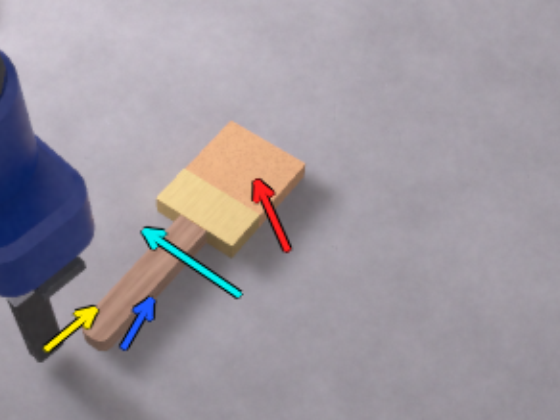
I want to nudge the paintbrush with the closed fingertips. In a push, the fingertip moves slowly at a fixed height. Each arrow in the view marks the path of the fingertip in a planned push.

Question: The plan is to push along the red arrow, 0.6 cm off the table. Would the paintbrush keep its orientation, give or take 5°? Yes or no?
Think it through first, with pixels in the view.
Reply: The push goes from (287, 248) to (257, 182).
In the view, it goes mostly up.
The center of mass is at (201, 219).
The push's line passes right of the center of mass.
Pushing up, right of the center of mass, turns it counterclockwise.
Answer: No
